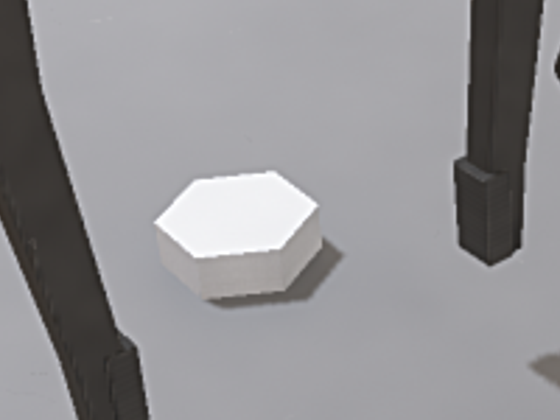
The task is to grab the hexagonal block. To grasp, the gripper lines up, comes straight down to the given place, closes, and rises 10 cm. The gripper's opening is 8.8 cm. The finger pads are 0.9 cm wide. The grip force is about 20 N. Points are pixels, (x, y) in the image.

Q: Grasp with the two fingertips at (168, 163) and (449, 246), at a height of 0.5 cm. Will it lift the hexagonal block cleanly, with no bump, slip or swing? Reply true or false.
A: false
